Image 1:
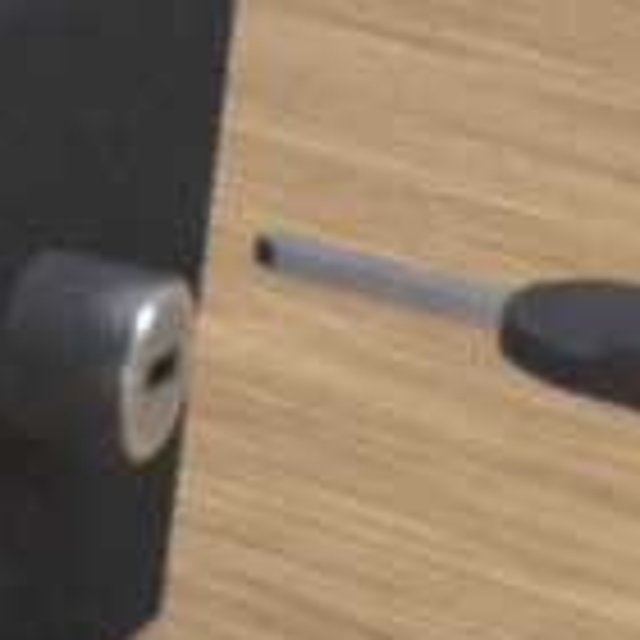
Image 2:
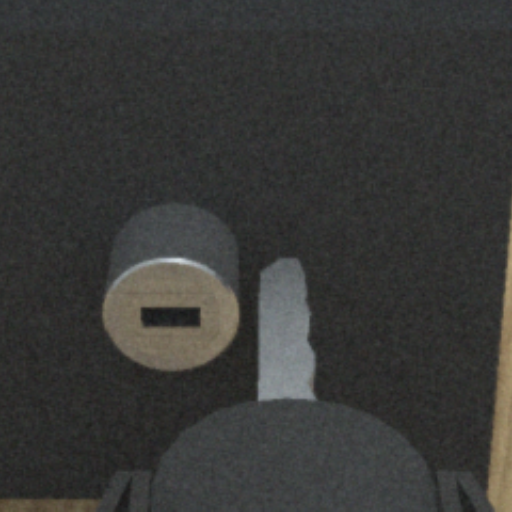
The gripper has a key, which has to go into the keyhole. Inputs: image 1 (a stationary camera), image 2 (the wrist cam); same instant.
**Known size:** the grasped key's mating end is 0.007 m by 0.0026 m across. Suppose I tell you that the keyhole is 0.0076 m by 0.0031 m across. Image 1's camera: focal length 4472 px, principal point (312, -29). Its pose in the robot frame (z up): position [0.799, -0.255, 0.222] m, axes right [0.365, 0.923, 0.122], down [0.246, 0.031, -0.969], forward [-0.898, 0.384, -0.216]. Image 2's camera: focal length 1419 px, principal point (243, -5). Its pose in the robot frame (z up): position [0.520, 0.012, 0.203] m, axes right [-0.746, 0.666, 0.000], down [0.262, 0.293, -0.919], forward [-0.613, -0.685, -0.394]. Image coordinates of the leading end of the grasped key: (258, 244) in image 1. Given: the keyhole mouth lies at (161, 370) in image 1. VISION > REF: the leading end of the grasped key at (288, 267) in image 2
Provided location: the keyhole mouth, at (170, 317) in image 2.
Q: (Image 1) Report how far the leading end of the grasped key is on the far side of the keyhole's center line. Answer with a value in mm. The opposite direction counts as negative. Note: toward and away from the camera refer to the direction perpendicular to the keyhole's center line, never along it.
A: 11
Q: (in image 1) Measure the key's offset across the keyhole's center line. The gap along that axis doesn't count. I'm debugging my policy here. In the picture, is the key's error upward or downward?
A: Upward
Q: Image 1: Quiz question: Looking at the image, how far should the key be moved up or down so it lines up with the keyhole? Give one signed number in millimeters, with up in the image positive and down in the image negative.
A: -14 mm
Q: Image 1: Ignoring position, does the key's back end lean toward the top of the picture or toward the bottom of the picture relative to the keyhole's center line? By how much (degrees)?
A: Down, 2°
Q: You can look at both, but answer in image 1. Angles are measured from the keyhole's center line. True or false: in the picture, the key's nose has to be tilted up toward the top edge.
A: False
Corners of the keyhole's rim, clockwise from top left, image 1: (148, 364), (178, 344), (174, 376), (144, 396)
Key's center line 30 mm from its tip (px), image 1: (551, 321)
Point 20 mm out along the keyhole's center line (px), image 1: (361, 417)
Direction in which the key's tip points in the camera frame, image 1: [-0.92, -0.22, 0.32]
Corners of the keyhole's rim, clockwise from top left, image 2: (140, 307), (200, 307), (200, 327), (141, 327)
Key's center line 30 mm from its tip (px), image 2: (291, 439)
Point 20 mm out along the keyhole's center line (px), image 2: (162, 422)
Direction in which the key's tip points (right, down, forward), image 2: [0.02, -0.42, 0.91]
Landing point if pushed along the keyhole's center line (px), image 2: (287, 254)
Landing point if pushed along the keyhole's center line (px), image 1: (230, 238)
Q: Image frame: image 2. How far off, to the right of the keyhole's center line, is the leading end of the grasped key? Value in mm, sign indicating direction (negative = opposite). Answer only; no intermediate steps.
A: 15
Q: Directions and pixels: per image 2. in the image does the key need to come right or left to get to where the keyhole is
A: left
